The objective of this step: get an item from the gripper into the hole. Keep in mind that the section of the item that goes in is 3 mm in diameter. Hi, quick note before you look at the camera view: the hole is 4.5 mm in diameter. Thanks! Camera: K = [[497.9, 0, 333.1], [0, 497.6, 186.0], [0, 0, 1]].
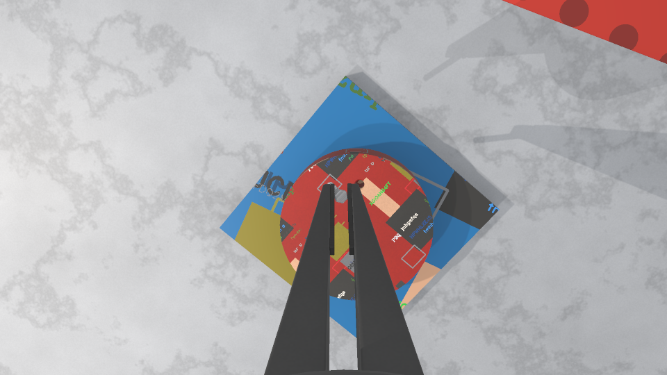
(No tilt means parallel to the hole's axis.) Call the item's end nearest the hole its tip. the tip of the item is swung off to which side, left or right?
left
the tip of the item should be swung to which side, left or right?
right
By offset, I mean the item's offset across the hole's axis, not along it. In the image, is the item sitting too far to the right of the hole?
No
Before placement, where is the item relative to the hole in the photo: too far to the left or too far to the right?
It's too far to the left.
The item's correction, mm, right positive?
12 mm
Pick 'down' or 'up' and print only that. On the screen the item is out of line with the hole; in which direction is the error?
up
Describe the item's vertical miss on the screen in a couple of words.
Too far up
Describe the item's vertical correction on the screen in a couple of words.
Move it down
